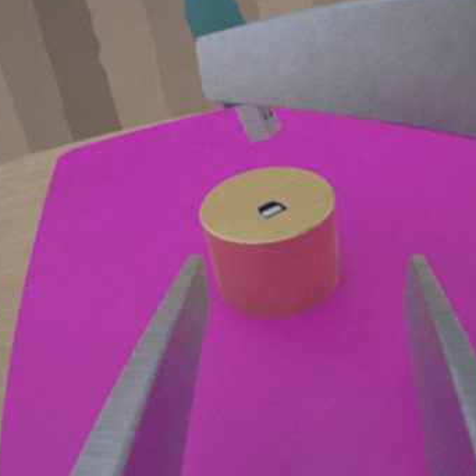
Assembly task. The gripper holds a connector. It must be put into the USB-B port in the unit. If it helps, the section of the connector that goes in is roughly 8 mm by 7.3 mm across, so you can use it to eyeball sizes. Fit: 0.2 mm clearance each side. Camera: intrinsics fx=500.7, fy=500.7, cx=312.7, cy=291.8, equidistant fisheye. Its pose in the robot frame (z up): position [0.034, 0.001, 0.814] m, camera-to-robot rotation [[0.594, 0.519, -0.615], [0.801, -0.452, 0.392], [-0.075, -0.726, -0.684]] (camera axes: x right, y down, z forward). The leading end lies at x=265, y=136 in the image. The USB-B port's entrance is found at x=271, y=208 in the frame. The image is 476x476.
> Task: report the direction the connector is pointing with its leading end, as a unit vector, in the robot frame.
[0.33, 0.10, -0.94]
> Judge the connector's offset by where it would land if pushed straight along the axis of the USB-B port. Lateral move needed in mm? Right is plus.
-1 mm
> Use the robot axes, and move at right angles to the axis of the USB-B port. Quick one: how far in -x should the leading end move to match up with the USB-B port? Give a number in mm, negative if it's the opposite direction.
3
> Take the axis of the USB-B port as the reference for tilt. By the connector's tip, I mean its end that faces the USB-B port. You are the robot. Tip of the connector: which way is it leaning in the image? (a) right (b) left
a
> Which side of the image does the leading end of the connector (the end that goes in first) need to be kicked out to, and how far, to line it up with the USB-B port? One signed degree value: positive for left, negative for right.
14°
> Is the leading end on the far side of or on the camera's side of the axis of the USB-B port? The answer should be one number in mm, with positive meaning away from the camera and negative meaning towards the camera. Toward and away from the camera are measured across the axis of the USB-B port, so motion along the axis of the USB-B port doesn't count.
-2
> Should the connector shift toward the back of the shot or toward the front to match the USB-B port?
Toward the back
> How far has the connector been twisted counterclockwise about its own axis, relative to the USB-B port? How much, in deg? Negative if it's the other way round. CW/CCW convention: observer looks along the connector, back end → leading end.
35
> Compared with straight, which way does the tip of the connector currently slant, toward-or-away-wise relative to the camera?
Toward the camera
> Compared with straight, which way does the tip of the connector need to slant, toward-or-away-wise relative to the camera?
Away from the camera
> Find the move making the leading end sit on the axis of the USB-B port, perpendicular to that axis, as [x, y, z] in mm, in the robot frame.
[-2.5, -0.2, 0.0]
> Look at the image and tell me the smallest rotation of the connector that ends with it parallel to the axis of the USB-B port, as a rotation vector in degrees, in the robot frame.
[-6, 19, 0]
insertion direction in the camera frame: [0.08, 0.73, 0.68]
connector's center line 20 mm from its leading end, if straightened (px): x=256, y=71
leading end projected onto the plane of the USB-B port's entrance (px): x=275, y=211
